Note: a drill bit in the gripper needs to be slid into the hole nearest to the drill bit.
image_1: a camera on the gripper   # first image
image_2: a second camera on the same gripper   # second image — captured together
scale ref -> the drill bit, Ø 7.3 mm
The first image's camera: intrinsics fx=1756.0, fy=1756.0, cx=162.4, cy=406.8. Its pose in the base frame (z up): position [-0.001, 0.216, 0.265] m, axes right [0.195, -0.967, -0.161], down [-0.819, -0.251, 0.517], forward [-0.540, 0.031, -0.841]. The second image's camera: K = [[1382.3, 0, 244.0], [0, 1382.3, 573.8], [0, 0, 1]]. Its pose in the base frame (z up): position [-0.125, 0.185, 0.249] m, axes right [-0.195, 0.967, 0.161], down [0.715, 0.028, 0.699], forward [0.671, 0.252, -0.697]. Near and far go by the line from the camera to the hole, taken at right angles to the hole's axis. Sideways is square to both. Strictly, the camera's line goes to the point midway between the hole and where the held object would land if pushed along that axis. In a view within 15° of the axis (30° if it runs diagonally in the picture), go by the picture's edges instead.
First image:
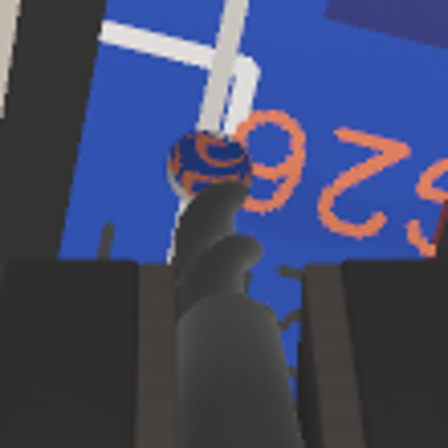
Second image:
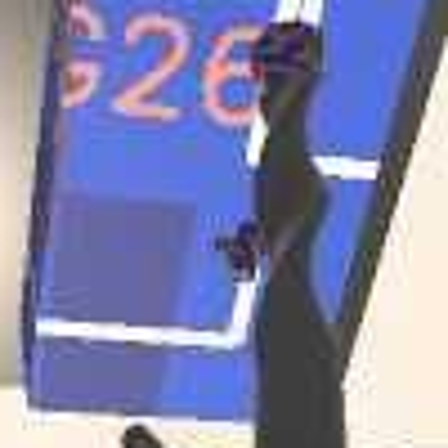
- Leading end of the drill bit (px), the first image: (212, 209)
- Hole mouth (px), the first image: (209, 172)
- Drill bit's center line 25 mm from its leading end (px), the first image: (221, 288)
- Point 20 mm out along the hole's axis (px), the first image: (175, 271)
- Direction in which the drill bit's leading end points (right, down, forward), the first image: [0.00, -0.35, 0.94]
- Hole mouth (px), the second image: (290, 60)
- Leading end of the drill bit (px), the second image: (290, 90)
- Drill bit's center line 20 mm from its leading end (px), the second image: (294, 236)
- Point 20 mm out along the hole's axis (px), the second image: (331, 158)
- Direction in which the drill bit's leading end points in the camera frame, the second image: [0.00, -0.83, 0.55]
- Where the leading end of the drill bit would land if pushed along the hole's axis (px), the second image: (277, 58)
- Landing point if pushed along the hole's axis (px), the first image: (223, 176)

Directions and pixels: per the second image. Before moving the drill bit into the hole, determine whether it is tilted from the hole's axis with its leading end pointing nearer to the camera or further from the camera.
Nearer

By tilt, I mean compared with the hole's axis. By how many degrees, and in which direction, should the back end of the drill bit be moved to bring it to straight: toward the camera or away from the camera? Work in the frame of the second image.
7°, toward the camera

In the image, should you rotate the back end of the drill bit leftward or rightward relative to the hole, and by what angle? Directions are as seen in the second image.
Rightward, 13°

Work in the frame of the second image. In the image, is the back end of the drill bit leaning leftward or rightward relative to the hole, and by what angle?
Leftward, 13°

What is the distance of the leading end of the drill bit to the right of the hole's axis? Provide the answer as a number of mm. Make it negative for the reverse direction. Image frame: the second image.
-1.1

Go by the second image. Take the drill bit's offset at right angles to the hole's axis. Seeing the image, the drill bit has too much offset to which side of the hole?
The left

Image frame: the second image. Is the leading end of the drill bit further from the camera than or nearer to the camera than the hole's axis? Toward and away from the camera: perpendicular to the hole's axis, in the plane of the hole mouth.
Nearer

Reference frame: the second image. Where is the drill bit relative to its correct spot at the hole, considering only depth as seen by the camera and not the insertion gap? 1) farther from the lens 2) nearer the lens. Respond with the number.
2
